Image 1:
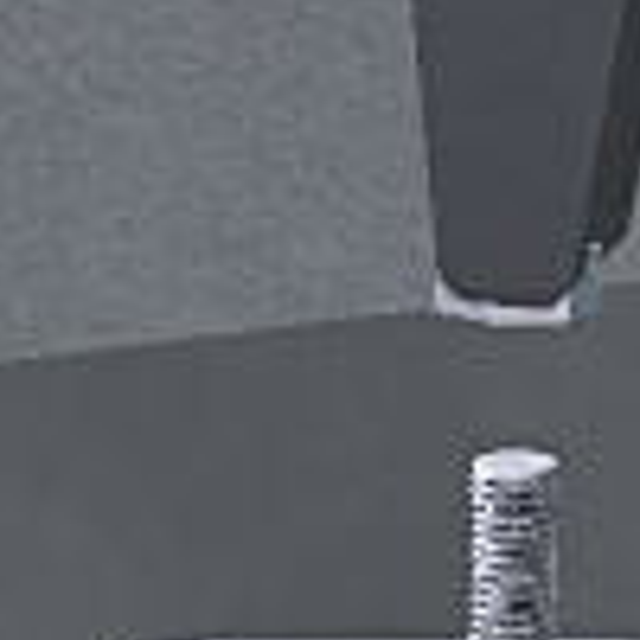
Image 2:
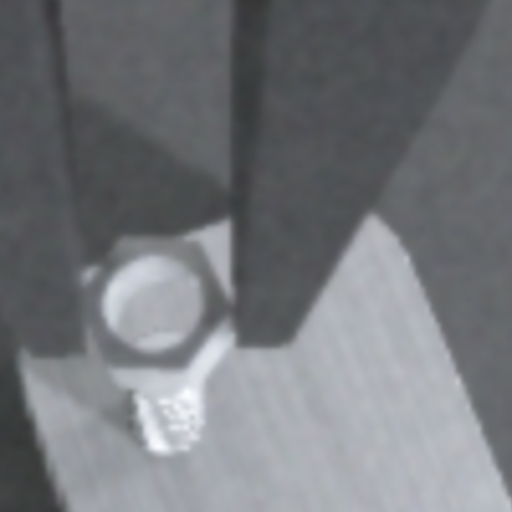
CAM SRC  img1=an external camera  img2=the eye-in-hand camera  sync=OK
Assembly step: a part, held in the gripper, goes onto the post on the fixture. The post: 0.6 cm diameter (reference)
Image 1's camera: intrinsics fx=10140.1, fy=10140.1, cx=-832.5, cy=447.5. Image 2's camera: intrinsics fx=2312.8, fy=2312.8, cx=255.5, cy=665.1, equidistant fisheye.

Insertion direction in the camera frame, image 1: [0.02, 0.97, 0.24]
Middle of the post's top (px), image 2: [163, 365]
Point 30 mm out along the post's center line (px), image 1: [521, 26]
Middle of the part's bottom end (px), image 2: [164, 325]
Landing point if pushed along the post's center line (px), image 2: [166, 366]
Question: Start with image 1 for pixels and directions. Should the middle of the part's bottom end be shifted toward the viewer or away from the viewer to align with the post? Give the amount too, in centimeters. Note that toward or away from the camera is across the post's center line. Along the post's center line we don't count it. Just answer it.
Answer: 0.02 cm away
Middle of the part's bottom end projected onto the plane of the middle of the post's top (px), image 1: [513, 461]
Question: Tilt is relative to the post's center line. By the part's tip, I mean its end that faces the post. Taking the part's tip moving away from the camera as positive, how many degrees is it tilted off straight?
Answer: -7.7°
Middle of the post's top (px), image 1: [515, 461]
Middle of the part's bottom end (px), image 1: [515, 317]
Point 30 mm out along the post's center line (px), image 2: [156, 226]
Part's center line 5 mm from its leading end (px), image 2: [153, 303]
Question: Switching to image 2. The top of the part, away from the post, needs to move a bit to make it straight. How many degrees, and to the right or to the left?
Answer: 7.9° to the right
